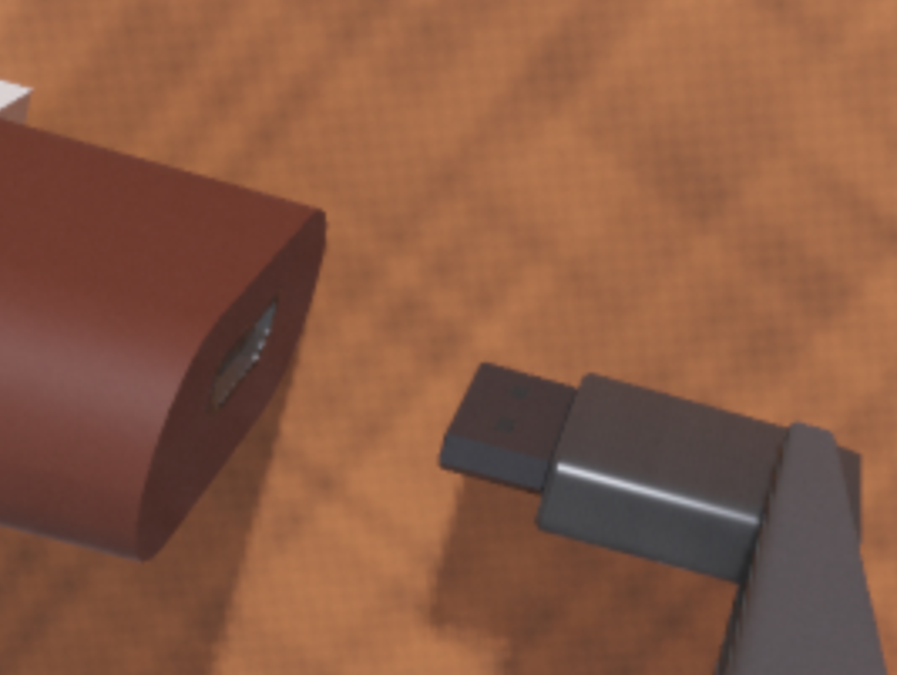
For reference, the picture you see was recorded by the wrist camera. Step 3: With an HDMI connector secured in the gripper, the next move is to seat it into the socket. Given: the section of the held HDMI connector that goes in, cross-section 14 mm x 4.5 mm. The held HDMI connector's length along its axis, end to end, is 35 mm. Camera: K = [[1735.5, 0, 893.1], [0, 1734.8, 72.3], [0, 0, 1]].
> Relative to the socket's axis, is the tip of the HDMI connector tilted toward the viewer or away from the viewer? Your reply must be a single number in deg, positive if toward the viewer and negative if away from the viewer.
-0.1
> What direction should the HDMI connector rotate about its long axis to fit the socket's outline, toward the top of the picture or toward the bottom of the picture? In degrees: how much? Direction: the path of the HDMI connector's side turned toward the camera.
0.0°
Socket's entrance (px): (242,358)
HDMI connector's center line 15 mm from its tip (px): (627,464)
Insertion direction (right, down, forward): [-0.95, -0.29, -0.10]
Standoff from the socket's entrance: 18.6 mm
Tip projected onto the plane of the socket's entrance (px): (242,359)
